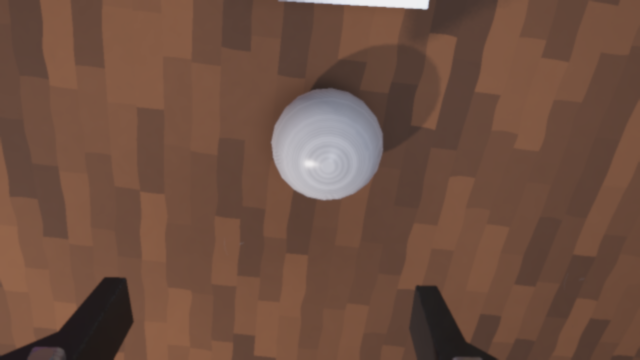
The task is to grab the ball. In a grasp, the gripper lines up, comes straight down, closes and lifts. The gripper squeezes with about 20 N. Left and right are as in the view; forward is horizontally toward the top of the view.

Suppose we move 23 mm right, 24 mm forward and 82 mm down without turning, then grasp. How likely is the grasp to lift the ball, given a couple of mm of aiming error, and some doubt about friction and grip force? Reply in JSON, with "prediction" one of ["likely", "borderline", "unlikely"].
{"prediction": "borderline"}
